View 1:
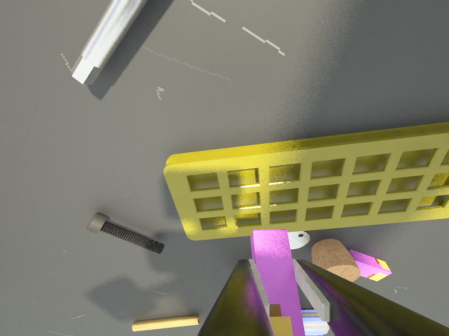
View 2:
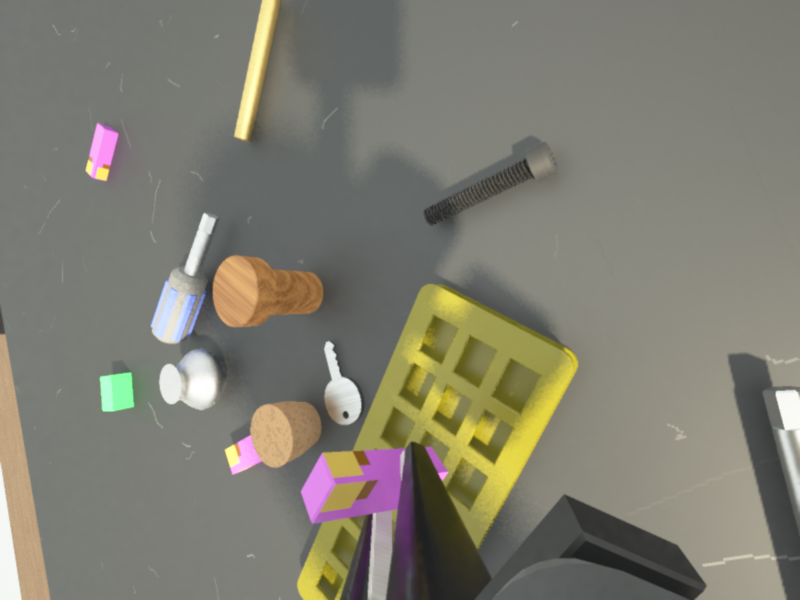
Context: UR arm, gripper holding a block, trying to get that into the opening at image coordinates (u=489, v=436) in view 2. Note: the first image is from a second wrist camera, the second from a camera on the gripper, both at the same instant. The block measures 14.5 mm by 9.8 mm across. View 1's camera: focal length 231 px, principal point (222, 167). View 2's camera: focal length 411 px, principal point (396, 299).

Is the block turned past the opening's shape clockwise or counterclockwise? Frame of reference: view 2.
clockwise
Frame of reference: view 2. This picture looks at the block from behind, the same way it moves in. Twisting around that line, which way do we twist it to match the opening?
Counterclockwise.
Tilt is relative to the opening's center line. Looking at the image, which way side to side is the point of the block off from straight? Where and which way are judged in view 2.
Right
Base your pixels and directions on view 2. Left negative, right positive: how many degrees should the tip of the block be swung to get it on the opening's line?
-18°
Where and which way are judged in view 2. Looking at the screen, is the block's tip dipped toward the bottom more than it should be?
Yes
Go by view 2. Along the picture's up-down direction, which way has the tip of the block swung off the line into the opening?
Downward
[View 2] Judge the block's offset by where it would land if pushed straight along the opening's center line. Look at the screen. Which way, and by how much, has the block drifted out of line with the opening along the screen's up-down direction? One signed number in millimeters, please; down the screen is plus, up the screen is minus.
+5 mm
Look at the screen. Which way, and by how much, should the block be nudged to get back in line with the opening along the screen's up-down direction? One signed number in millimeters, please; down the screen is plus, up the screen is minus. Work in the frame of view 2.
-5 mm
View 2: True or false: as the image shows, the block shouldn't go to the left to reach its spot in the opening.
True
